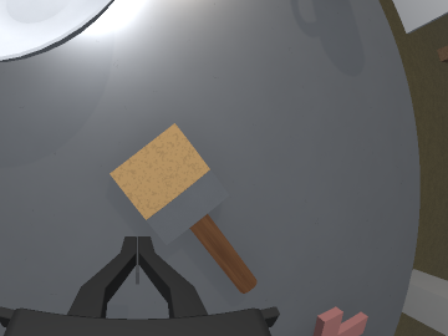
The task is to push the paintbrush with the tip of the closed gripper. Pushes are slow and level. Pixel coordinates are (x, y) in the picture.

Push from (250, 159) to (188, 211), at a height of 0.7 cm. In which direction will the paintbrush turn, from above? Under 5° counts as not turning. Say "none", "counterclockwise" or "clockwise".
none
